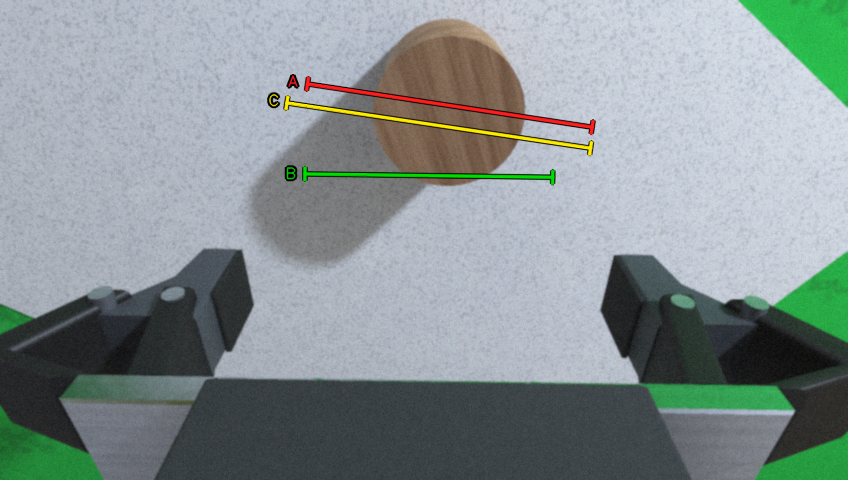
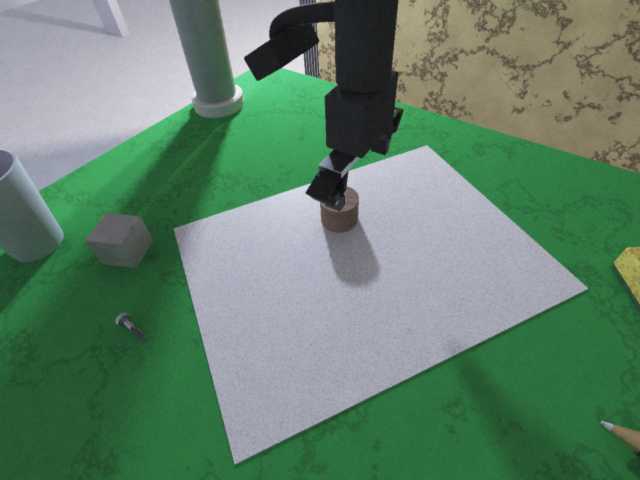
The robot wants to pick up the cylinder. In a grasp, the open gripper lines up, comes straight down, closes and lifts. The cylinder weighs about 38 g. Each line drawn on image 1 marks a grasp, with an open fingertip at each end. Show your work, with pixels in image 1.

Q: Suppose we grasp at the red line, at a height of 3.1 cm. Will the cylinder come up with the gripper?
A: Open fingertips: [307, 83] and [592, 127]
Way in: clear.
The fingers overlap it by 0.5 cm from their tips.
Width at the pads: 4.6 cm
Once gripped, the pads press on it head-on.
Weight: about 38 g
Center of mass: [447, 100], 0.2 cm horizontally from the middle of where it's gripped
The pads can hold that.
Answer: Yes.
